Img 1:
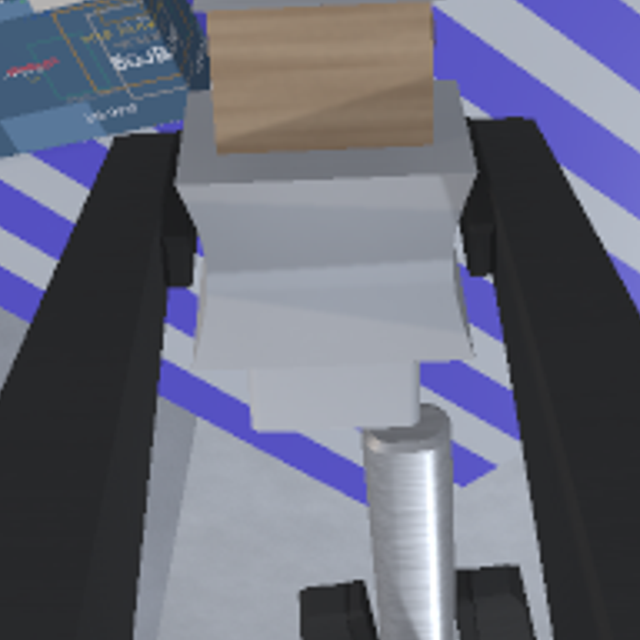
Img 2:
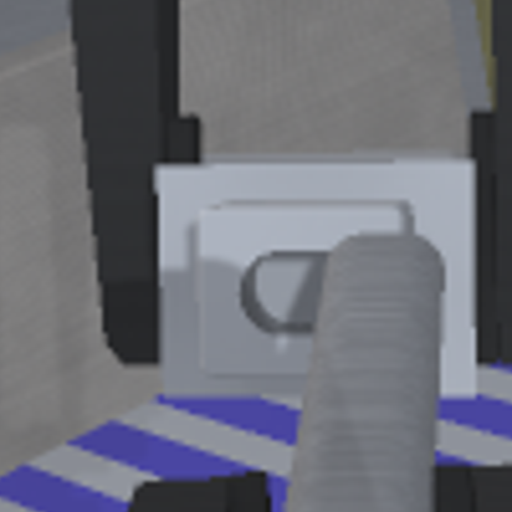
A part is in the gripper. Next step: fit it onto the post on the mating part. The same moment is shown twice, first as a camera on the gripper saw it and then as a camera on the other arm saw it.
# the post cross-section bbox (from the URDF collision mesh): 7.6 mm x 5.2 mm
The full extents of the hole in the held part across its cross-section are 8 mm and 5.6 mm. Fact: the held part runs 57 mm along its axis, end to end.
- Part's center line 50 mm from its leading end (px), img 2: (377, 232)
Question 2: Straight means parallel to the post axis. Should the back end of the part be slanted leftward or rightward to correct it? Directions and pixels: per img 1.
It should be slanted leftward.
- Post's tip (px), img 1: (405, 423)
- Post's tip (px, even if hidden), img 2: (385, 267)
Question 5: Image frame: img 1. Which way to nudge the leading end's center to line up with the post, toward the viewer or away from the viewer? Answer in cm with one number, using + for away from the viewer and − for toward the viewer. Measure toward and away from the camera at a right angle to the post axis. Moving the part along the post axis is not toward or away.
-0.3
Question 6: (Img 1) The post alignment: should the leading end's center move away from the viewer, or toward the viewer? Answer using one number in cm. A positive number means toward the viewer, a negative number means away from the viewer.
0.3
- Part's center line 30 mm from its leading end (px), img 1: (321, 64)
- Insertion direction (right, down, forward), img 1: [0.13, 0.76, 0.64]
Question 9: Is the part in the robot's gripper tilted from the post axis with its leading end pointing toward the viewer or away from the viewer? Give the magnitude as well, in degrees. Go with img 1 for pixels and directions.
Toward, 16°
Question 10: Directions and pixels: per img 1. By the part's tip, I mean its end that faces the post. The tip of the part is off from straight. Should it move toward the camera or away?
away
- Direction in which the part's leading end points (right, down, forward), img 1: [0.07, 0.91, 0.40]
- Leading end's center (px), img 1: (334, 391)
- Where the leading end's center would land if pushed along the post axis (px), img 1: (335, 405)
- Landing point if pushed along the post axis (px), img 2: (297, 304)
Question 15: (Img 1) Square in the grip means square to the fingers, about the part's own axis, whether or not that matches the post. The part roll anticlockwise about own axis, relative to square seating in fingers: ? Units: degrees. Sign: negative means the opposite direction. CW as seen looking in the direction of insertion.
0
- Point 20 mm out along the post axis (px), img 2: (396, 165)
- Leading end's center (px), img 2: (299, 293)
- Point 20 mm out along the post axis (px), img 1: (395, 262)
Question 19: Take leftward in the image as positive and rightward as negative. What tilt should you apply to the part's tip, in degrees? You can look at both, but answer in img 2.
-6°
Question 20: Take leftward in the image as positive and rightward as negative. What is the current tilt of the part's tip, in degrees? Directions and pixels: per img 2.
6°
